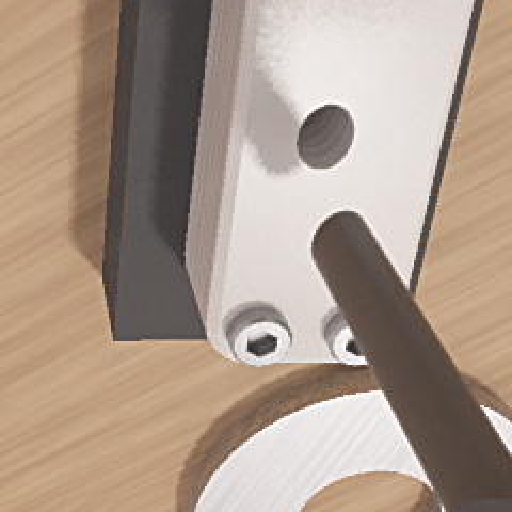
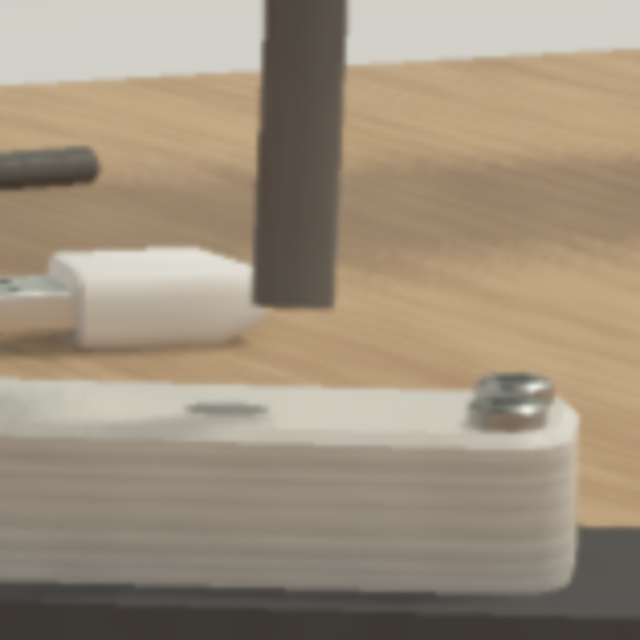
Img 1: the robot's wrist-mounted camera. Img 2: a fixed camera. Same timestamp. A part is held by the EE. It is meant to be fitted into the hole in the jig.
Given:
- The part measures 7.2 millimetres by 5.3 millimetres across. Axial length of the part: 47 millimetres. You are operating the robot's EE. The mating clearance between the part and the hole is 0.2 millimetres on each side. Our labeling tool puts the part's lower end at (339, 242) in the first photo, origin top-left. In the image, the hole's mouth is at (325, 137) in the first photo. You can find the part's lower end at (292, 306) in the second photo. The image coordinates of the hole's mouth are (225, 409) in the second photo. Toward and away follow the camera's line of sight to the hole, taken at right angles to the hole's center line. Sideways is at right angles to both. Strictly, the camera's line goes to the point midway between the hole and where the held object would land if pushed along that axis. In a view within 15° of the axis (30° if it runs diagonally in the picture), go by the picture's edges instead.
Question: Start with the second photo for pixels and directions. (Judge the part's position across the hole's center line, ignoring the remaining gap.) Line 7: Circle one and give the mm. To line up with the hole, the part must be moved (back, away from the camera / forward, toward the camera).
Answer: Back, away from the camera, 1 mm

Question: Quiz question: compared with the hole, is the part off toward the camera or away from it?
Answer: Toward it

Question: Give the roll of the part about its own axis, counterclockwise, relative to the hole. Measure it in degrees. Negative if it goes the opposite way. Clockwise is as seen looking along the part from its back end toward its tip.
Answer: 0

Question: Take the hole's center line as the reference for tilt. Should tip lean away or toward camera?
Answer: away

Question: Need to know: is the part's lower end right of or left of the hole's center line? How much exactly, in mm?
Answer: right, 6 mm

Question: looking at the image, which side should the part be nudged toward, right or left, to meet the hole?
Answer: left

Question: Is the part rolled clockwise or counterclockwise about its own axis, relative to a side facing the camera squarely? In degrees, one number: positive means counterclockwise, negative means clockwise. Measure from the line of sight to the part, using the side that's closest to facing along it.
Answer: -5

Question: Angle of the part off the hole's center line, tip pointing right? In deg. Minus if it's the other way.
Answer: -2

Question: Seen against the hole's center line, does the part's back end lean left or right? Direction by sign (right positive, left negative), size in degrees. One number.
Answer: 2

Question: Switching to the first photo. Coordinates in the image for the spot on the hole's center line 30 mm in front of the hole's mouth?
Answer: (457, 353)

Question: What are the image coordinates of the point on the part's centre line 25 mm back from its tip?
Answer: (467, 465)

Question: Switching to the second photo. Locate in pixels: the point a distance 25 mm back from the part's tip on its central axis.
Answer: (305, 13)

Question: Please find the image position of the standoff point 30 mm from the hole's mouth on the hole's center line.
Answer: (228, 60)

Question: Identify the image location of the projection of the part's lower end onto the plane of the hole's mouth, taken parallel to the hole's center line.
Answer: (291, 412)

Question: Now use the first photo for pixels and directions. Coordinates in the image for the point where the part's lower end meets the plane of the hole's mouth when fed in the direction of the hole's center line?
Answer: (309, 186)

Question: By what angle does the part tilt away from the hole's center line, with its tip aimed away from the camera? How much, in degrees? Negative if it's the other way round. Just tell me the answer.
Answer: -3

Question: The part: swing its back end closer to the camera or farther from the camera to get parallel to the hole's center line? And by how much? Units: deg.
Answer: closer, 3 degrees
